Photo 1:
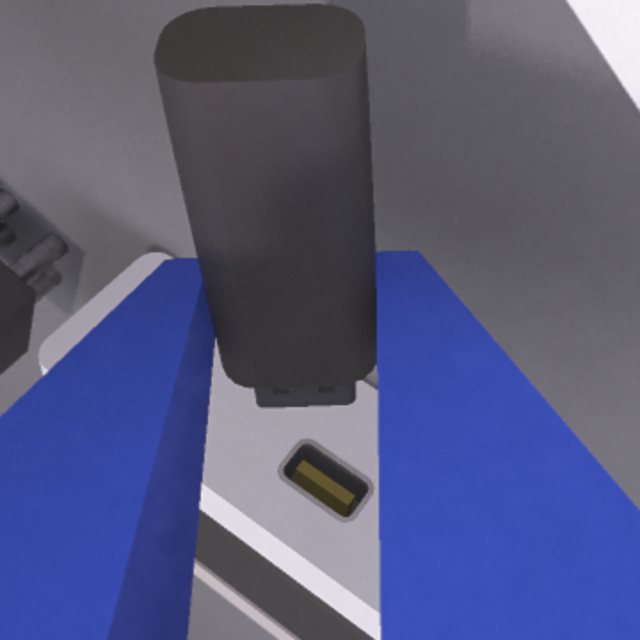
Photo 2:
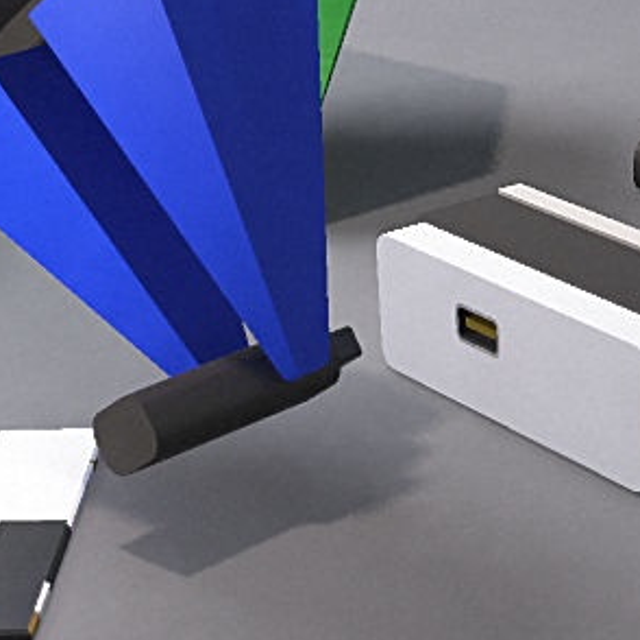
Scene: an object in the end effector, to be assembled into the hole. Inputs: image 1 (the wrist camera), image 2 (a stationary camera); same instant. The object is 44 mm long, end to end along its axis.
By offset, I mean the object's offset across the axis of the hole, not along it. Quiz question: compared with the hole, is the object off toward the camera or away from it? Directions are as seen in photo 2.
Toward it

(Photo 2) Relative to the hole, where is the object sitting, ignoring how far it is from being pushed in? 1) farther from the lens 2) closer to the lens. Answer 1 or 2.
2

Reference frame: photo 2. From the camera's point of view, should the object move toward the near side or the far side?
Toward the far side.

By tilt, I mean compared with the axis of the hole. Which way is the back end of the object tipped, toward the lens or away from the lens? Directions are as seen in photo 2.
Toward the lens

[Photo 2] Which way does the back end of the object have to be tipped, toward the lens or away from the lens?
Away from the lens

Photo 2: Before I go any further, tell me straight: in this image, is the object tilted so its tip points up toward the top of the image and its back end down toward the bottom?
Yes

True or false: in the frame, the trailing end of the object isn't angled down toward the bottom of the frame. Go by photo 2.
False

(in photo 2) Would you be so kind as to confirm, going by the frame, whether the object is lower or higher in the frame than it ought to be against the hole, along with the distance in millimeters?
Higher, 4 mm

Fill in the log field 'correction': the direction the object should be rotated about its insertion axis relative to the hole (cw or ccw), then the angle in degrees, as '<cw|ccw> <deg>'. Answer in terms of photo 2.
cw 34
